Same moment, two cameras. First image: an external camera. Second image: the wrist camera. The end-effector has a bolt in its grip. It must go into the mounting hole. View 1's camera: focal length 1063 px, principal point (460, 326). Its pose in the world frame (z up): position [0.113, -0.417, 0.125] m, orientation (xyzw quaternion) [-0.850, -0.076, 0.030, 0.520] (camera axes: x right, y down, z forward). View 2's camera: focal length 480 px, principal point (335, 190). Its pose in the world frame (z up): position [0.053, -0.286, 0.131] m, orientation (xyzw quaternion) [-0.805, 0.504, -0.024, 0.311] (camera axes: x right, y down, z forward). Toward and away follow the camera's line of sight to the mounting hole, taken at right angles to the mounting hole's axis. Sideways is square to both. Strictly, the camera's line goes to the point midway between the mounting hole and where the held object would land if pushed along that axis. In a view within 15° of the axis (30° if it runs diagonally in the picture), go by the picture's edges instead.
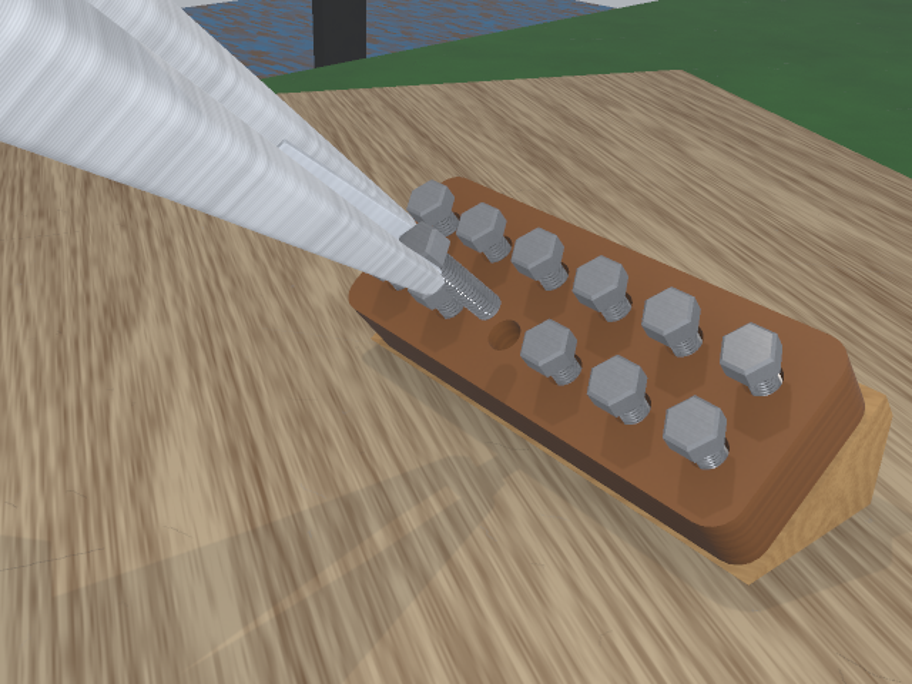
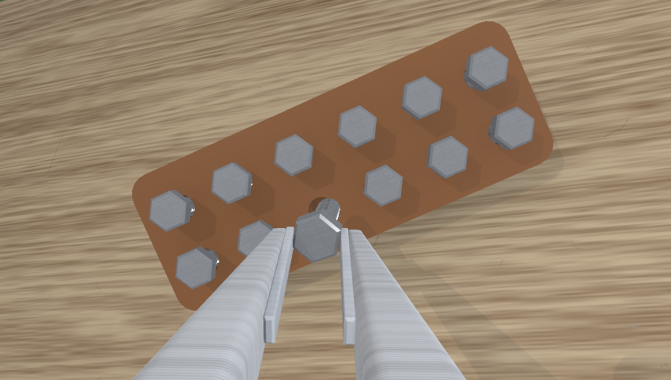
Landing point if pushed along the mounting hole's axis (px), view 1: (514, 339)
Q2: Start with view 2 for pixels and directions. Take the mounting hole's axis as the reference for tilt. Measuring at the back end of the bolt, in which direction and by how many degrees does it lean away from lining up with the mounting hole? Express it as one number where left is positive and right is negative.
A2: +4°
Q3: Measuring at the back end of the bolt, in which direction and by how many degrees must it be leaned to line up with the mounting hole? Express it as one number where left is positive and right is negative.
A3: -4°
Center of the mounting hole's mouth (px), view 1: (504, 335)
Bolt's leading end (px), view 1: (489, 307)
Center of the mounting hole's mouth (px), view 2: (321, 210)
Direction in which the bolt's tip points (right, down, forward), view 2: [0.10, -0.21, 0.97]
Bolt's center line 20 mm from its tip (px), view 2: (318, 233)
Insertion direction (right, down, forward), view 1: [0.45, 0.54, 0.71]
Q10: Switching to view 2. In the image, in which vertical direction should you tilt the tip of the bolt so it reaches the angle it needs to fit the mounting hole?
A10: Down
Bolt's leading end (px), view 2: (329, 209)
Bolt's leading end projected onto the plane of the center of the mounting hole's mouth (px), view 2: (331, 205)
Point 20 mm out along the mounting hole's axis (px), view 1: (461, 280)
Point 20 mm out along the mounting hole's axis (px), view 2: (316, 217)
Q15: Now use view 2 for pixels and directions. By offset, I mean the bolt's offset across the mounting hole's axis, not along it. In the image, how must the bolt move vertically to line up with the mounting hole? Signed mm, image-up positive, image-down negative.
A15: -1.4 mm
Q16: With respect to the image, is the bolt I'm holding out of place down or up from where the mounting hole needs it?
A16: up
